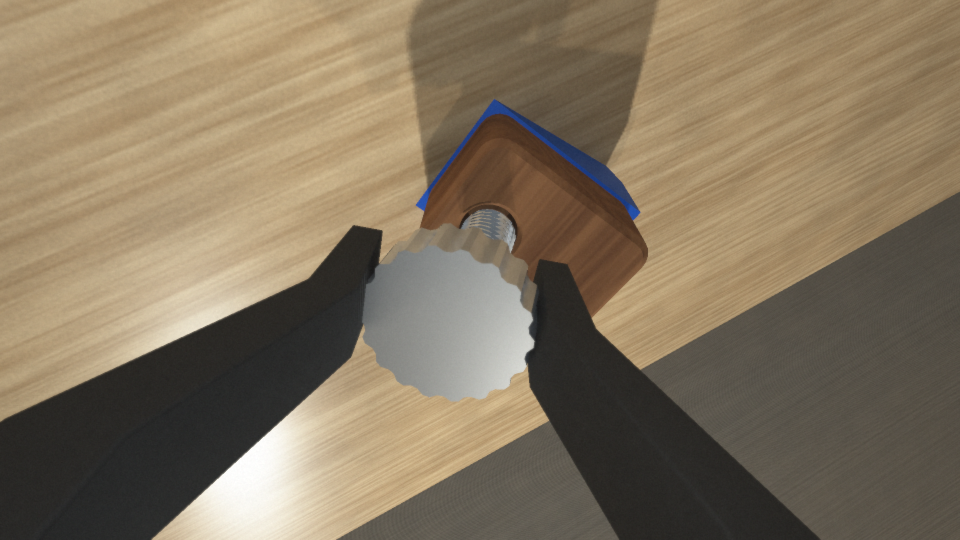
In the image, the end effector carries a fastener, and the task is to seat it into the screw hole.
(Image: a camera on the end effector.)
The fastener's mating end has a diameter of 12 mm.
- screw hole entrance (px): (488, 233)
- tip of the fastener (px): (489, 232)
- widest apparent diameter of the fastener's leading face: 52 px
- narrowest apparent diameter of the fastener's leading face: 47 px
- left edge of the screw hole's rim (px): (458, 233)
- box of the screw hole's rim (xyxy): [458, 206, 517, 260]
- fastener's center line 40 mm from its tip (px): (444, 327)
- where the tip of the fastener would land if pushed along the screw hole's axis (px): (489, 230)
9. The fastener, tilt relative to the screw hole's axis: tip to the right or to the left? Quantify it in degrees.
right, 10°
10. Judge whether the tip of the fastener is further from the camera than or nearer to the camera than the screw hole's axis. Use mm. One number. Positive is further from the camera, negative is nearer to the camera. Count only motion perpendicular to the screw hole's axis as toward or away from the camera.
-0.7
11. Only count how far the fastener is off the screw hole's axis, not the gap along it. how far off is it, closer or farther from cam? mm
closer, 0.7 mm
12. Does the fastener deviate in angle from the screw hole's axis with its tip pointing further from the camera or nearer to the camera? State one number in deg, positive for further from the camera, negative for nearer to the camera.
1
